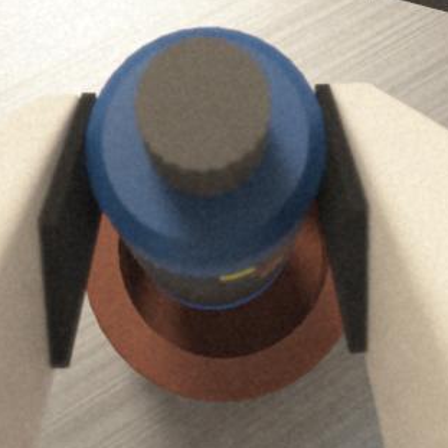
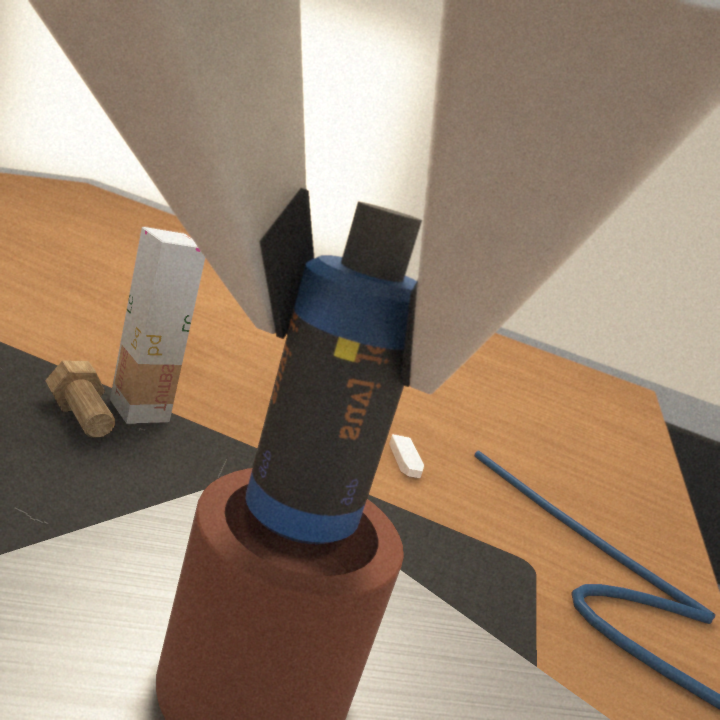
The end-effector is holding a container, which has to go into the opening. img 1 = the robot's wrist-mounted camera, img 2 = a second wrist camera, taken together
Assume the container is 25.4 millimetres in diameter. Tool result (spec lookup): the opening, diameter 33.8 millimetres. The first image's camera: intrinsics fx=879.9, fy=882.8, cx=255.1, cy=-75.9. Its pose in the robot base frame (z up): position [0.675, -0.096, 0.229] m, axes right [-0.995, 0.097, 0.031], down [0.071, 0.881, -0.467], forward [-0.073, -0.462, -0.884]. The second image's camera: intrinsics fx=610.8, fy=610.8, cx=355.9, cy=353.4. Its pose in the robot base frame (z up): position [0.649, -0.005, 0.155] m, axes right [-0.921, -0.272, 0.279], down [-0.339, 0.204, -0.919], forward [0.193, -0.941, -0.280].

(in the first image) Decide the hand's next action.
It's lined up and straight, so push it straight in.
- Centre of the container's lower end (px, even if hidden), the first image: (214, 223)
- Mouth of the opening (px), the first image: (225, 239)
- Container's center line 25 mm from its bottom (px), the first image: (211, 192)
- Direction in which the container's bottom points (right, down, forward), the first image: [-0.03, 0.47, 0.88]
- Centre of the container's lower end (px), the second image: (301, 513)
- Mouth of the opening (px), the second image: (303, 522)
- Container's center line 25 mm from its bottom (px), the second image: (331, 411)
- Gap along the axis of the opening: 0 mm
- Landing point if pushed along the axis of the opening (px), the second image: (300, 514)
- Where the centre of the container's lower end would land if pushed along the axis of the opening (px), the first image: (214, 223)
